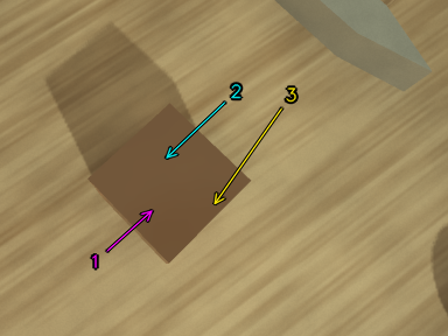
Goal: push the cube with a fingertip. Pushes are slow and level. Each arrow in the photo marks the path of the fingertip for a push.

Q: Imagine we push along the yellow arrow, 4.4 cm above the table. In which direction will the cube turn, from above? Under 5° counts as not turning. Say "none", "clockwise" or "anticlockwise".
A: clockwise
